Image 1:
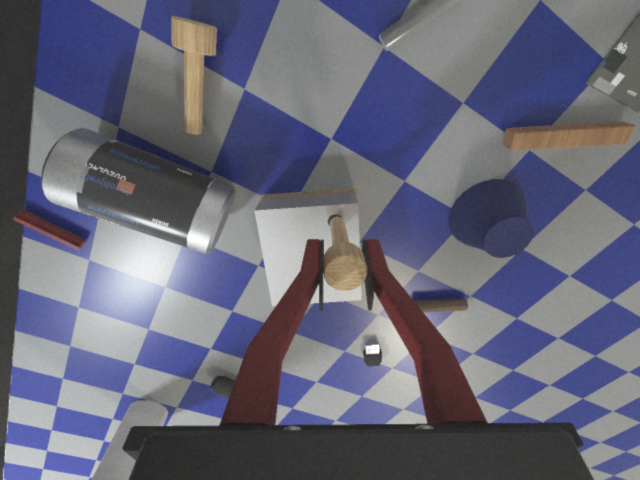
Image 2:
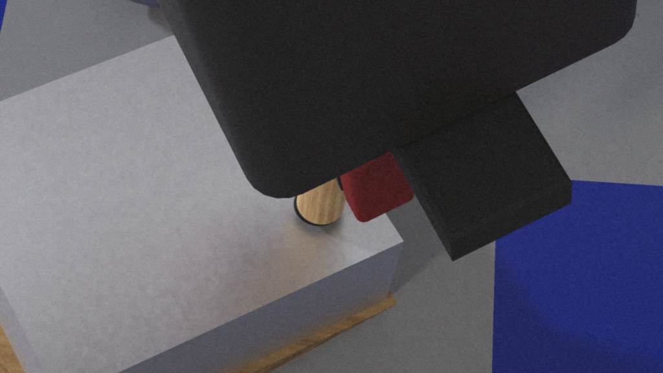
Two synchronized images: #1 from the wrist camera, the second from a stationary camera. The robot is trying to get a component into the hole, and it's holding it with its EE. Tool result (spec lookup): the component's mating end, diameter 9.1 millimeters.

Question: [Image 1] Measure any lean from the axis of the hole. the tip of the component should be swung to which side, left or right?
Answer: right
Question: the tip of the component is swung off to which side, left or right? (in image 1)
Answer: left
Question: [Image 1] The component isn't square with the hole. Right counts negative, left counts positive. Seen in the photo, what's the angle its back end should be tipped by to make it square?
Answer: 2°
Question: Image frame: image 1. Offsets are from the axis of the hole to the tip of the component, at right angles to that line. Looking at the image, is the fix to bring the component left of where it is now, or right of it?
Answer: The fix is to bring it left.
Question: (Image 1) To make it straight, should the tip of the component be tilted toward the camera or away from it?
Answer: The tip should be tilted 2° away from the camera.
